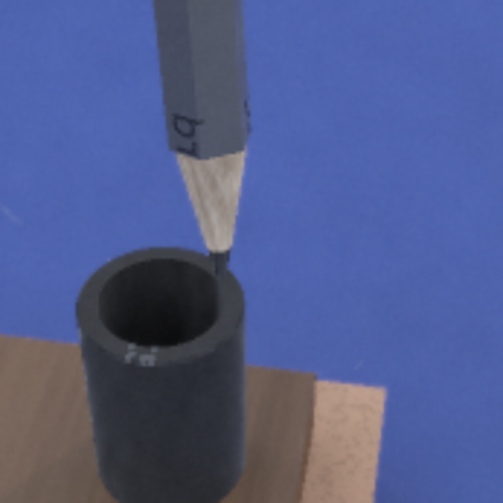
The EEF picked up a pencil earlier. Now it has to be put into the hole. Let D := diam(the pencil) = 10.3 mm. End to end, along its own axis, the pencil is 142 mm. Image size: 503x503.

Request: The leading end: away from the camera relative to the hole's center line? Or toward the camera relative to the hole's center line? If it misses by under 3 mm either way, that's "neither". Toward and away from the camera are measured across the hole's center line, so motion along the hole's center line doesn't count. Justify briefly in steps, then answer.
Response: Leading end at (222, 278), hole at (160, 301)
Gap along the axis ≈ 11.6 mm
Pushed straight in, it lands at (223, 341)
Its miss has a component of 43.1 px toward the camera
Scale that way ≈ 5.28 px/mm
Offset = 43.1 / 5.28 = 8.2 mm
Answer: toward

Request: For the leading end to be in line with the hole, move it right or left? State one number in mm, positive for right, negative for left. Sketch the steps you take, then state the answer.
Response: Leading end at (222, 278), hole at (160, 301)
Gap along the axis ≈ 11.6 mm
Pushed straight in, it lands at (223, 341)
Its miss has a component of 60.9 px right
Scale that way ≈ 7.4 px/mm
Offset = 60.9 / 7.4 = 8.2 mm
Answer: -8.2

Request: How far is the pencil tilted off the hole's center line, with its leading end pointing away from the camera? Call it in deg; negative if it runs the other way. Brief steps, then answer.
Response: If it were straight, the pencil would be seen about 46° from end-on
It's seen about 58° from end-on
Its tail end leans 58 - 46 = 12° away from the camera, so its leading end points toward the camera
Answer: -12
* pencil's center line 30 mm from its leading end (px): (202, 54)
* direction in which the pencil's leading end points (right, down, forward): [0.06, 0.85, 0.52]
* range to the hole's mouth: 16.7 cm
